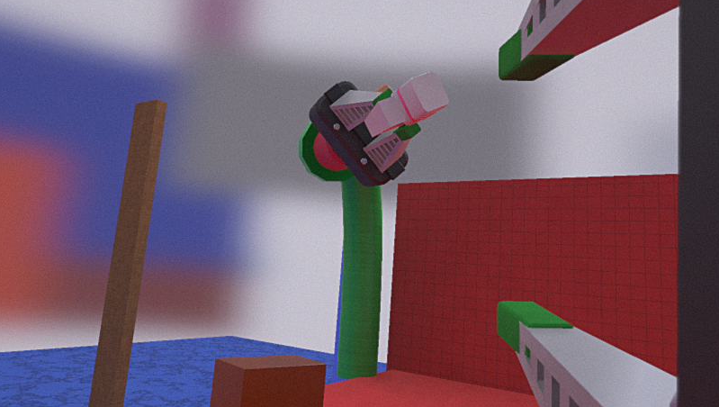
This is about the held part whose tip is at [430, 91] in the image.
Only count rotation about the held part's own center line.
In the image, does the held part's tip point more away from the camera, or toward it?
Toward
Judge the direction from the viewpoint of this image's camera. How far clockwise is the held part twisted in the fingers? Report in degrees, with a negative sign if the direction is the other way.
16
